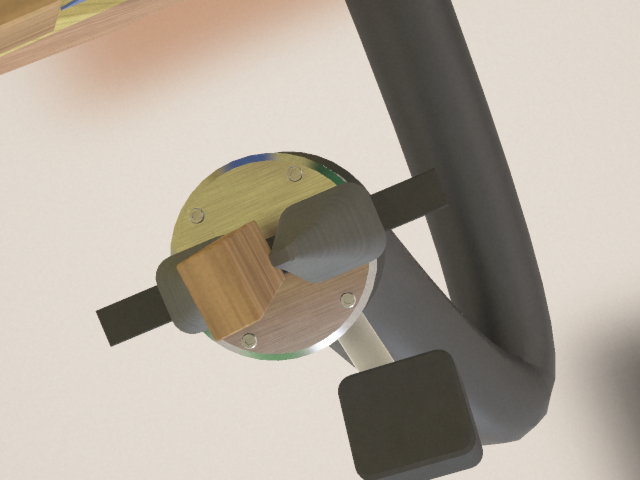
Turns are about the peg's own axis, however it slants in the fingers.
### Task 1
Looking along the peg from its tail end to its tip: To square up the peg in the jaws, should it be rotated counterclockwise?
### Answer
Yes
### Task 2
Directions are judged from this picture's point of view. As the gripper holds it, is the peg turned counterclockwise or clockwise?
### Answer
Counterclockwise
